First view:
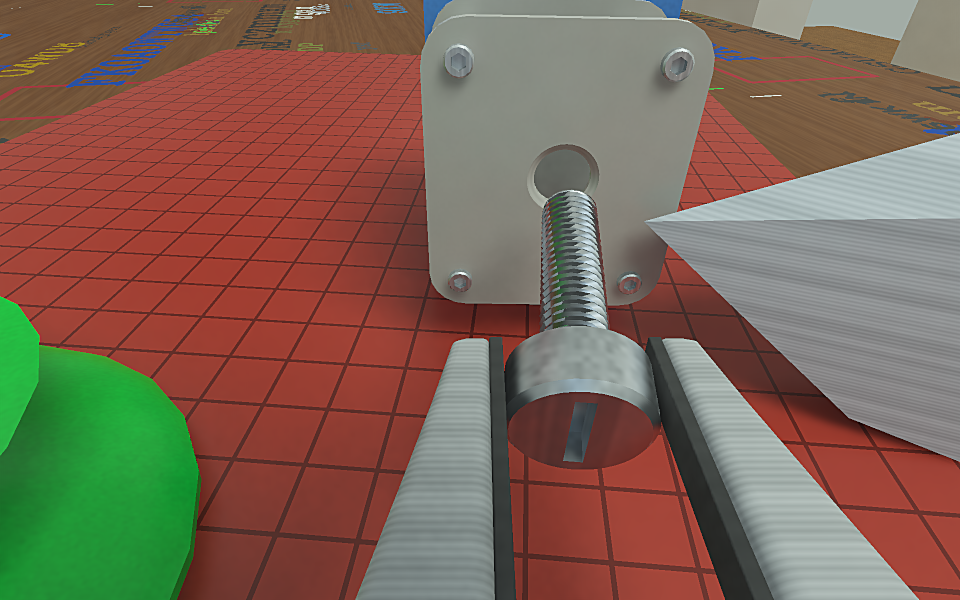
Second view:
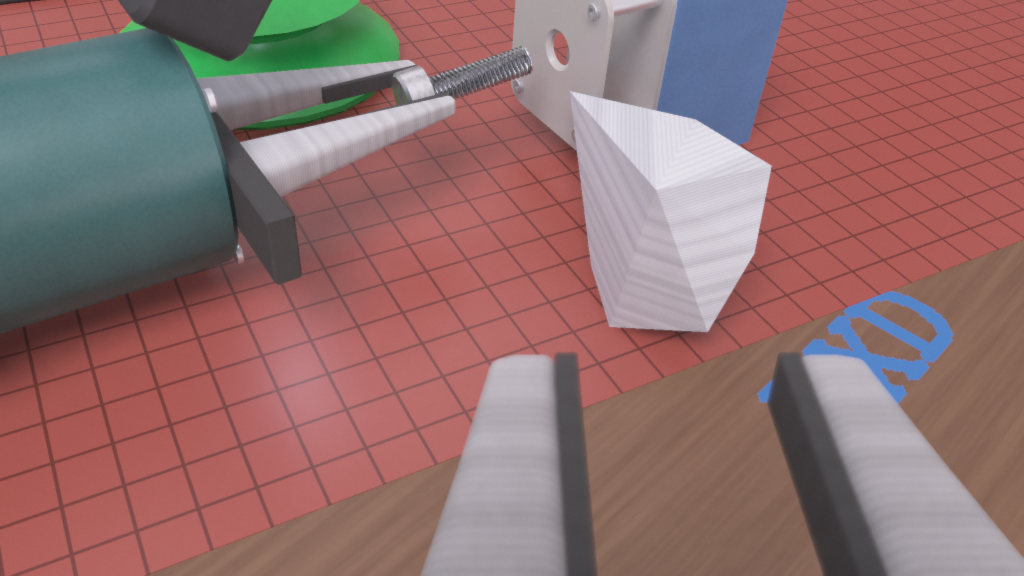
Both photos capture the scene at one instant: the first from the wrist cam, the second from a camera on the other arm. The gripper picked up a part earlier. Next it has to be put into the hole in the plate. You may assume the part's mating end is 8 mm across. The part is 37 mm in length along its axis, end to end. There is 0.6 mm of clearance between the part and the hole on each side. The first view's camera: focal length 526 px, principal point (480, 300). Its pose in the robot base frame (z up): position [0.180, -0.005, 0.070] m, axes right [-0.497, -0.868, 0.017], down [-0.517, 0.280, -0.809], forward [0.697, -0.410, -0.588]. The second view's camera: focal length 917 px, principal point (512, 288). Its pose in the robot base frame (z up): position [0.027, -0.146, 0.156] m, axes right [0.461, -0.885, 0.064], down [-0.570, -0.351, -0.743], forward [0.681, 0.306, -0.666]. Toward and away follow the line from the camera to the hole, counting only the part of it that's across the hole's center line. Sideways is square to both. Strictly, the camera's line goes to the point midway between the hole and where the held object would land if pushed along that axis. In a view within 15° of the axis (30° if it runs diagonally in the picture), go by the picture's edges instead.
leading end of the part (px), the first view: (569, 211)
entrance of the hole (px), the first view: (562, 179)
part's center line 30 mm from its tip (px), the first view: (576, 376)
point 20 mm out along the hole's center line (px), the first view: (582, 241)
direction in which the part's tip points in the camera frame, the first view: [0.09, -0.70, 0.71]
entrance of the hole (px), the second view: (557, 50)
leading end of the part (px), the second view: (526, 59)
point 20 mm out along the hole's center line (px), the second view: (496, 65)
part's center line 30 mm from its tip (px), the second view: (426, 94)
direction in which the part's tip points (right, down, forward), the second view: [0.89, -0.37, 0.28]
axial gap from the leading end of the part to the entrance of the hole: 10.0 mm
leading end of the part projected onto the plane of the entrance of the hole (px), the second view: (556, 52)
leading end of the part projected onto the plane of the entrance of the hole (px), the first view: (560, 183)
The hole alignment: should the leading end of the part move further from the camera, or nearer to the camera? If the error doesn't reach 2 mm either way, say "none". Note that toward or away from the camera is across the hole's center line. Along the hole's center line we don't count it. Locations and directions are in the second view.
none
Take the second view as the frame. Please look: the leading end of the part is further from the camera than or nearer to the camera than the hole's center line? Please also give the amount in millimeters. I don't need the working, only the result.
further, 0.6 mm
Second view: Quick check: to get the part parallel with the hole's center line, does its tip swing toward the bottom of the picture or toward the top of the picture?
down
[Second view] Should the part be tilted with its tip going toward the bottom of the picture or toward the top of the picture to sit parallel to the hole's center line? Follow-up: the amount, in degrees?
down, 4 deg
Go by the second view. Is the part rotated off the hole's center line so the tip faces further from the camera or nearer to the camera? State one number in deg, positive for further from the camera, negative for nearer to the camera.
-9
